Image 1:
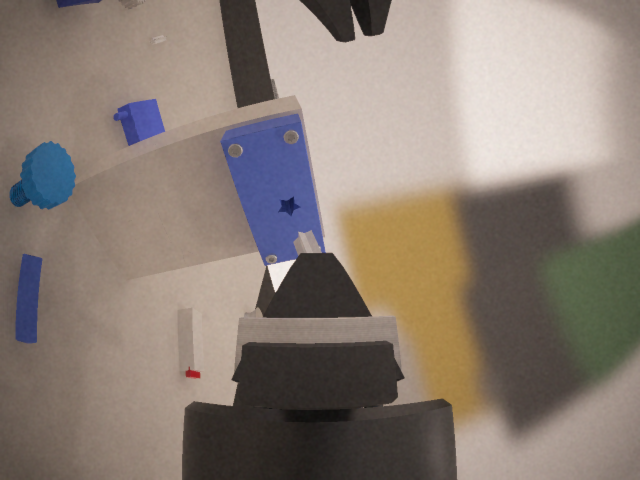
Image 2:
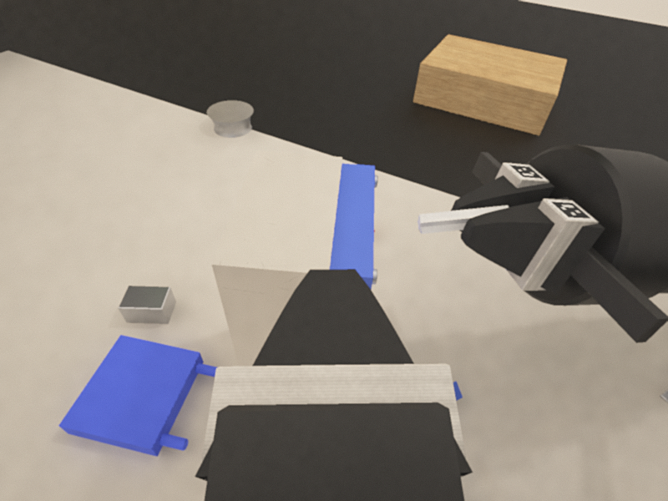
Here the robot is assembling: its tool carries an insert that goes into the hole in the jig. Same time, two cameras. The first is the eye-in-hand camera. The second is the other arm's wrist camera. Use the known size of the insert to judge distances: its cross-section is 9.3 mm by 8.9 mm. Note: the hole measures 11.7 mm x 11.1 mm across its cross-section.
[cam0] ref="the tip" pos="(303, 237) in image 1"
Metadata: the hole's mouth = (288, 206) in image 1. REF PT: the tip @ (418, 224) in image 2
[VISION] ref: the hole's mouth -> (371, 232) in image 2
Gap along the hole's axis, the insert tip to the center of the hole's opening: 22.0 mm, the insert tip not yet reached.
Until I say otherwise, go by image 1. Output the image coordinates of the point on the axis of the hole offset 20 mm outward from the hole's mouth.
(291, 230)
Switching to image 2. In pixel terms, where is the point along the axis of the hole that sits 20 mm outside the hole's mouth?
(413, 235)
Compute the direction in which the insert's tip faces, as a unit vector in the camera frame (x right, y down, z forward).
[-0.99, 0.10, 0.05]
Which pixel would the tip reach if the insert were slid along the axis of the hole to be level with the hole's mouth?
(372, 220)
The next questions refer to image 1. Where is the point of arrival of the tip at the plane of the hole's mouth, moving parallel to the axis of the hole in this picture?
(298, 210)
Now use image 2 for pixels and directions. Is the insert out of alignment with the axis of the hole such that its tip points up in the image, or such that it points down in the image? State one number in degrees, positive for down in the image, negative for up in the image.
11
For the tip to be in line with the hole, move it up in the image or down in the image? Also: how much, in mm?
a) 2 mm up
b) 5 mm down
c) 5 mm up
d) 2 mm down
b
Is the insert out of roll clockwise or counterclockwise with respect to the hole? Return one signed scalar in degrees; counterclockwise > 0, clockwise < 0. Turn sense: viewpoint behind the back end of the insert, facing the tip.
-16
